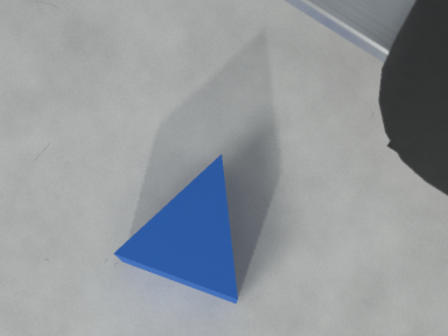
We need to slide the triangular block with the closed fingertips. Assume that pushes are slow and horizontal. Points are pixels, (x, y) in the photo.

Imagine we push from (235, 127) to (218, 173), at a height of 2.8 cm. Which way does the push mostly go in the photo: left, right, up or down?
down

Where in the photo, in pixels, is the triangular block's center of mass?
(192, 240)

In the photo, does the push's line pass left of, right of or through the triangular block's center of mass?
Through it

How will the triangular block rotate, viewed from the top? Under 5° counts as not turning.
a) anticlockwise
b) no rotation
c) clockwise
b
